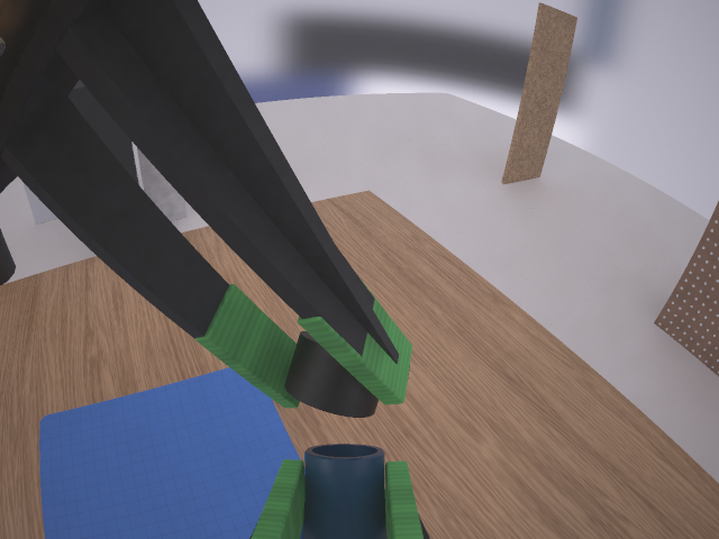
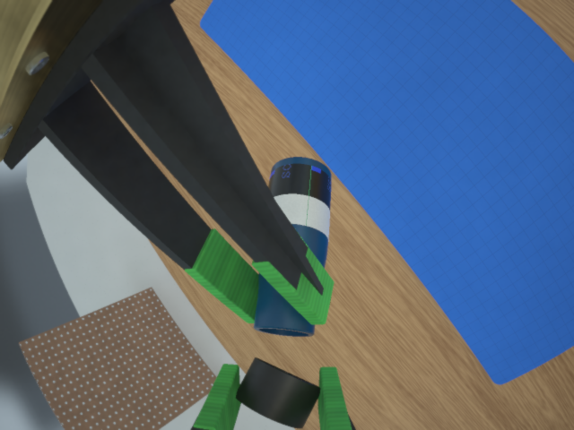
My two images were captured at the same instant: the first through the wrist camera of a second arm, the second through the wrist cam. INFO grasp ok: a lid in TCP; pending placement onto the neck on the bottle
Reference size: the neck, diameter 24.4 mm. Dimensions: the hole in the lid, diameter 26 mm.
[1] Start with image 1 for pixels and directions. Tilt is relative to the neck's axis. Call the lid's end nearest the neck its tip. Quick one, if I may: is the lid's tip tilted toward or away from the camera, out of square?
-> Away
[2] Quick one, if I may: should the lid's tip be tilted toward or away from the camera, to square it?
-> Toward
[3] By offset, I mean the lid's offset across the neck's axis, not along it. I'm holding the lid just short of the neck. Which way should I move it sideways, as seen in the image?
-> Right.
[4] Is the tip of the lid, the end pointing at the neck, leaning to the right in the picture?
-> No
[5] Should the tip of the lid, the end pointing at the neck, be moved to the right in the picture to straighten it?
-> Yes
